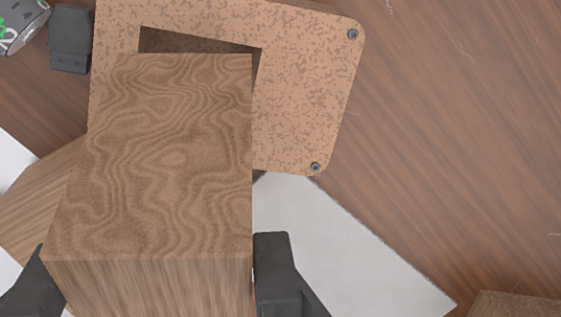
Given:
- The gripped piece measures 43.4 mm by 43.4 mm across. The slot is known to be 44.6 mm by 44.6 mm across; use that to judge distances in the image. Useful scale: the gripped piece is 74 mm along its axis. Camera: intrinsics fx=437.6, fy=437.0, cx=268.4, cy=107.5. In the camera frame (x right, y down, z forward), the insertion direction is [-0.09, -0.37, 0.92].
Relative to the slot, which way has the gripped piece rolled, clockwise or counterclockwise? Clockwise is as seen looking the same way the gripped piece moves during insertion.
counterclockwise
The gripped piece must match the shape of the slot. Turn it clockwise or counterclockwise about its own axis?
clockwise
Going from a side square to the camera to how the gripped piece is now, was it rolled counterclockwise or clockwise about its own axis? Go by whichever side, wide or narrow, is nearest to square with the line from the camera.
counterclockwise
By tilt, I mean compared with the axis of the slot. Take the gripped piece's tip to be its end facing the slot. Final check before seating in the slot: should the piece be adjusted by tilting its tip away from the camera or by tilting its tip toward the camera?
It should be adjusted by tilting its tip 20° away from the camera.
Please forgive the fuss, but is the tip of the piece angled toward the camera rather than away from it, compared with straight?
Yes
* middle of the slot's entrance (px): x=193, y=93
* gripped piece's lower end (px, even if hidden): x=191, y=101
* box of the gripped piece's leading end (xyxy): [122, 53, 249, 142]
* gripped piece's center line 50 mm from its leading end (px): x=173, y=218
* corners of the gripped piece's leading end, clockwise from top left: x=122, y=53, x=249, y=54, x=249, y=141, x=142, y=142
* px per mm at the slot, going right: 2.7
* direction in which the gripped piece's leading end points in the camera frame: [-0.03, -0.66, 0.75]
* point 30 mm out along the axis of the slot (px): x=187, y=125
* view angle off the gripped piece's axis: 41°
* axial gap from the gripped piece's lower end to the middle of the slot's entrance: 9 mm
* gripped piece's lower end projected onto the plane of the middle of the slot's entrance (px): x=193, y=93
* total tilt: 20°
